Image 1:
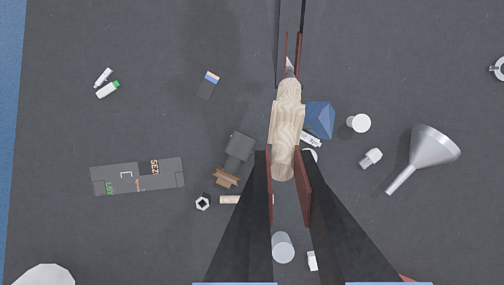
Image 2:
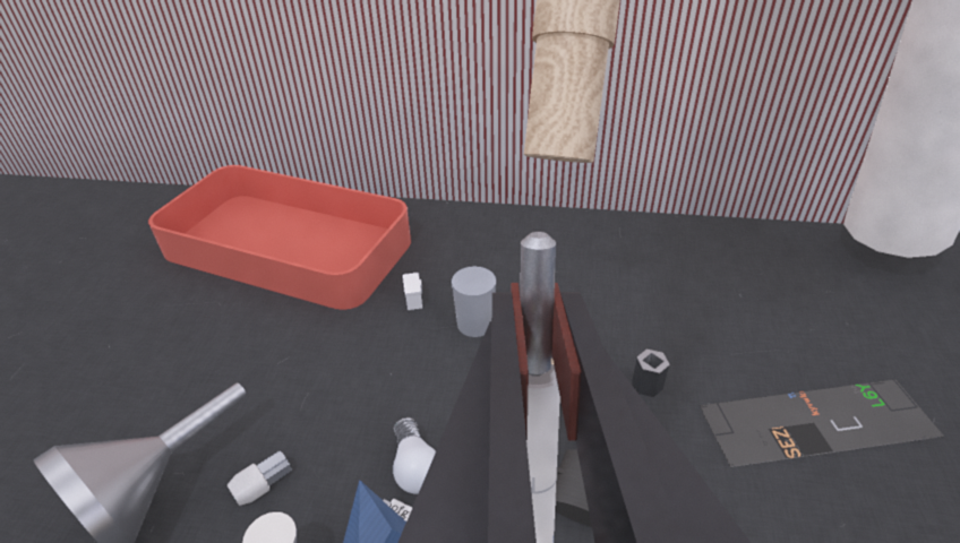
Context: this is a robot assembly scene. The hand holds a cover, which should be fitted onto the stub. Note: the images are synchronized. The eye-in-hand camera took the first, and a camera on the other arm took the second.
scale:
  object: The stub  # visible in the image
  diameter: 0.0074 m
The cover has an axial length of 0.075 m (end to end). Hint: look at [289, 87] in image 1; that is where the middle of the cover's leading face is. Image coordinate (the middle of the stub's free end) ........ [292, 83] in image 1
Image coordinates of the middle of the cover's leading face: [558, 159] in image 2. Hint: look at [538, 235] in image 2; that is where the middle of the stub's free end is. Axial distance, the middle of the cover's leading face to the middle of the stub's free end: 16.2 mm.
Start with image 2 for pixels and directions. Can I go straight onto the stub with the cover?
No. Tilt the cover's rear end 5.2 degrees left and 16.2 degrees to the near side, pivoting on its leading end. Shift the cover 0.0035 m left. Then push it straight on.
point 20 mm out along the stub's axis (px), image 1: [295, 90]
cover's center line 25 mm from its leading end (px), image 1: [287, 109]
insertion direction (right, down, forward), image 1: [0.02, -0.39, 0.92]
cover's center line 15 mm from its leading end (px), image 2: [567, 81]
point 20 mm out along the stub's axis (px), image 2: [540, 139]
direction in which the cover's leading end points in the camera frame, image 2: [-0.11, 0.98, 0.14]
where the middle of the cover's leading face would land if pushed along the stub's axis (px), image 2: [555, 236]
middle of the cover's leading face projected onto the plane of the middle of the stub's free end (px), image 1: [287, 82]

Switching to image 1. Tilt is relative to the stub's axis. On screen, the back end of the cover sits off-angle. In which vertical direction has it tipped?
Down
